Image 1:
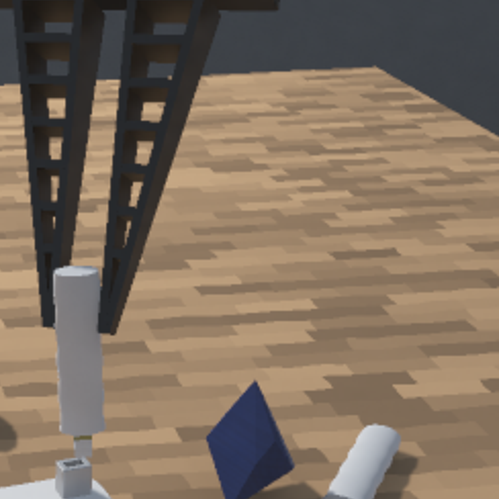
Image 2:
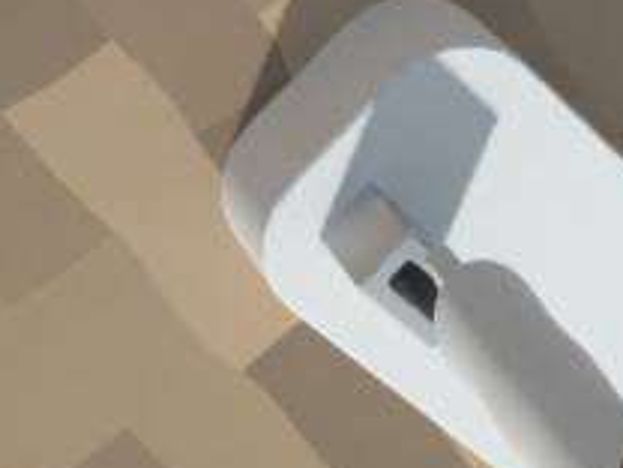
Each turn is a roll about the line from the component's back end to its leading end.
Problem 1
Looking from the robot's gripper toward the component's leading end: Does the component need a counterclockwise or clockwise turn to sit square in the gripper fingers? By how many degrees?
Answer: clockwise, 20.8°

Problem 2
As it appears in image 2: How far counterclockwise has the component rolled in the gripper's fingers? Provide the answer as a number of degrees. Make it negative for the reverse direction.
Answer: 20.8

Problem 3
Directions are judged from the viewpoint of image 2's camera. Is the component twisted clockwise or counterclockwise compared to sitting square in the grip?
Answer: counterclockwise

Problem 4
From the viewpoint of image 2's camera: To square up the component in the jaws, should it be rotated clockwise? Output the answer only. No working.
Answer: yes
